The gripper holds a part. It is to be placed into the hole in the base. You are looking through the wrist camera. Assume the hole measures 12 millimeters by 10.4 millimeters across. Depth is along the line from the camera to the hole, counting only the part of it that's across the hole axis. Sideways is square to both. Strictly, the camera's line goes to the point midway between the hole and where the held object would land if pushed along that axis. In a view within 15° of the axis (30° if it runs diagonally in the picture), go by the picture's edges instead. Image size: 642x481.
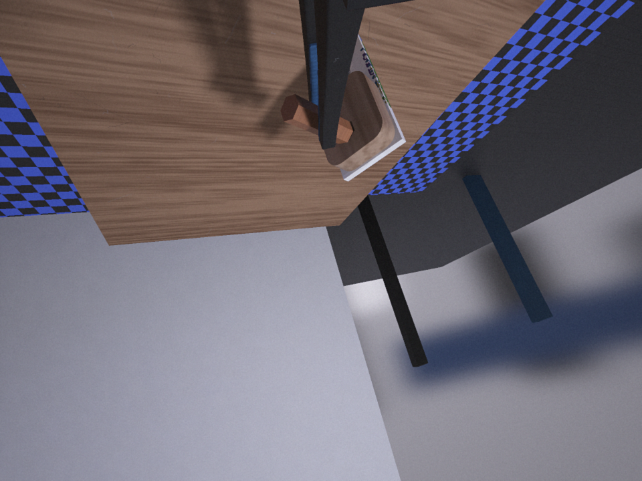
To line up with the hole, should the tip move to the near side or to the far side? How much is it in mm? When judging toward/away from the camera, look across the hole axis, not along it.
far side, 5 mm
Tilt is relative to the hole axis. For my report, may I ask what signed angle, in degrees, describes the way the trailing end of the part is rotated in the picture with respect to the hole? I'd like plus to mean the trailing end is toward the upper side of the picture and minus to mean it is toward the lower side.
-3.8°
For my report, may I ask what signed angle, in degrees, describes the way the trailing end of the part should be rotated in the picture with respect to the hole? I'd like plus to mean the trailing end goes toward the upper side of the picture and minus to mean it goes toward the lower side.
+3.8°
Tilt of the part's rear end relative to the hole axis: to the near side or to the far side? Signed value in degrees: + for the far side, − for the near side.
0.1
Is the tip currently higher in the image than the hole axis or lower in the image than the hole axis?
lower
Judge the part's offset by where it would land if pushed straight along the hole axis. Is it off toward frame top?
No
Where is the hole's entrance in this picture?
(345, 131)
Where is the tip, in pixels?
(343, 132)
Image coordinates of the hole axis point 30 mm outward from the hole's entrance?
(305, 108)
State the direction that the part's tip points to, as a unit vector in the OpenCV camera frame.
[0.68, 0.03, 0.73]
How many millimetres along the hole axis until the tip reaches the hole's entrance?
6 mm
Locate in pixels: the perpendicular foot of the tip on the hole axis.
(338, 127)
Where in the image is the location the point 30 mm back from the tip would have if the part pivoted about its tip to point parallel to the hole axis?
(301, 108)
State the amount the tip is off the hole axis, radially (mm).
5 mm
